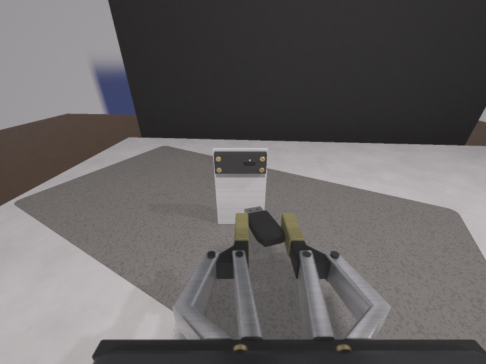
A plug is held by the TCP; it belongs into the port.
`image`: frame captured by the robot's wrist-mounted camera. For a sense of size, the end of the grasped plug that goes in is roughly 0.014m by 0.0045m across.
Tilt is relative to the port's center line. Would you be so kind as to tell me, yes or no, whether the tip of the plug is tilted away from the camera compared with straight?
Yes

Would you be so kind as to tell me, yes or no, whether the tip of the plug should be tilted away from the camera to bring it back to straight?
No

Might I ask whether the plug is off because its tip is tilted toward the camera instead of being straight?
No

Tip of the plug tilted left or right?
Left

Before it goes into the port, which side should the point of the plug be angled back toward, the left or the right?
It should be angled back toward the right.

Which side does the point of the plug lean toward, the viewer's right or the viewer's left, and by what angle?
The viewer's left, 18°
